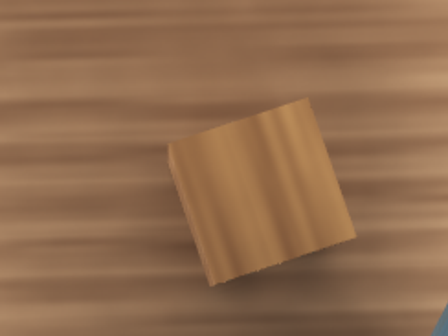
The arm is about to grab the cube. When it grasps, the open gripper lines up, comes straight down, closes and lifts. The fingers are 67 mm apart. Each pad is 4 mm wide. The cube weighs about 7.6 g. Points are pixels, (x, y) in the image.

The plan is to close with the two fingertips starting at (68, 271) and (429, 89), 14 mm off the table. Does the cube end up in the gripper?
Yes.
